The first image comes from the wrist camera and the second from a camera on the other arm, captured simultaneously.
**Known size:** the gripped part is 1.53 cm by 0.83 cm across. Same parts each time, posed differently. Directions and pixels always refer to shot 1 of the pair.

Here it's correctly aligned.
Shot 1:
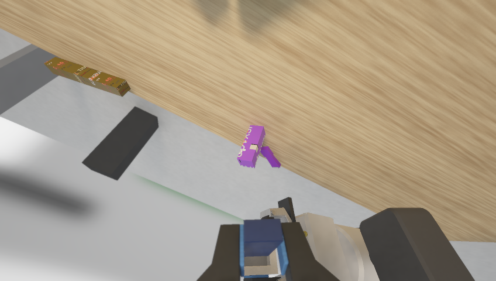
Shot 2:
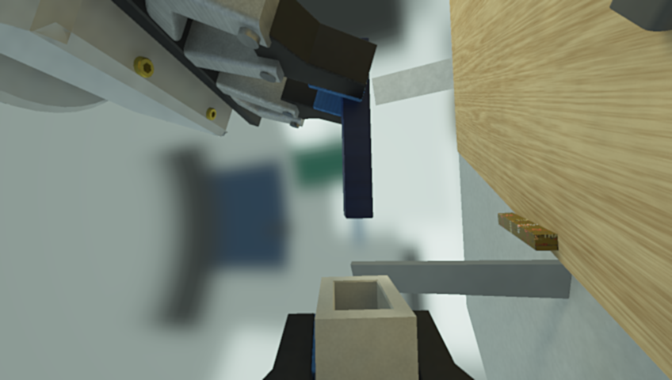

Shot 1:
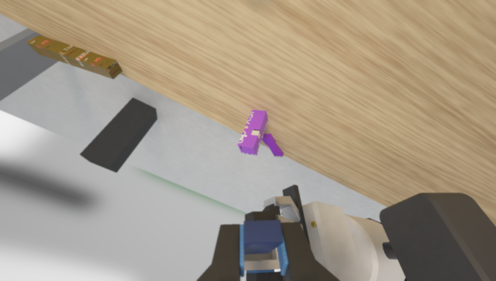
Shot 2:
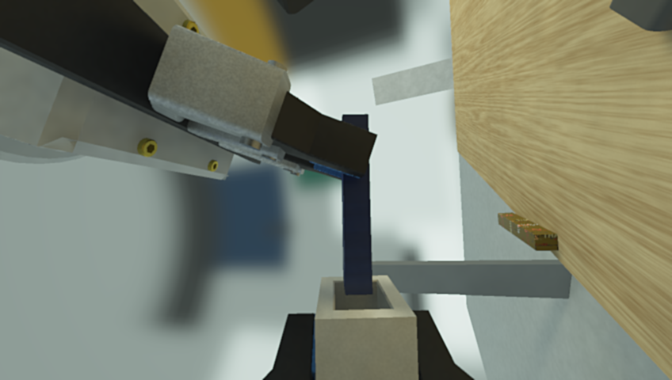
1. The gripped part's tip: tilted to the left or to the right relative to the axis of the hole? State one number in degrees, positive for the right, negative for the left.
0
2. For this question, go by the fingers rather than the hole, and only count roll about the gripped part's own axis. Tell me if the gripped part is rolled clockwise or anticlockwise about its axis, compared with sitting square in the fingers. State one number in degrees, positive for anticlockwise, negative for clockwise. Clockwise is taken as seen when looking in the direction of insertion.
0
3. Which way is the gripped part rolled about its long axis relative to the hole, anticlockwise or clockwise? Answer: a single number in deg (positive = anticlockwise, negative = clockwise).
0
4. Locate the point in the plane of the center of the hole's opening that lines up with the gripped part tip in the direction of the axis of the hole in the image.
(255, 246)

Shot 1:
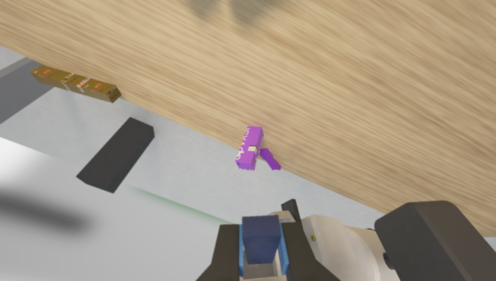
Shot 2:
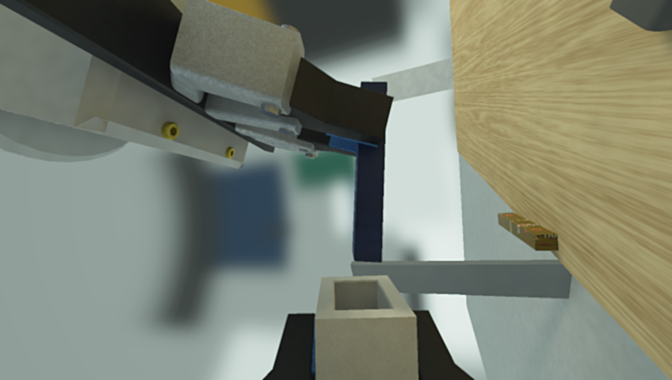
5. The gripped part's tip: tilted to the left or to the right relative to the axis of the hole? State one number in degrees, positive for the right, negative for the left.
2
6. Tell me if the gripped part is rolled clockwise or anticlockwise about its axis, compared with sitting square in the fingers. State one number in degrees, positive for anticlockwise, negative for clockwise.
0
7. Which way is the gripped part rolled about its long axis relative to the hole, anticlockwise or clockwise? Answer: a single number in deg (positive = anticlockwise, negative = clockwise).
-3
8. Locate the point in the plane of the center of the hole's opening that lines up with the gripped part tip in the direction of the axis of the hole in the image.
(258, 258)
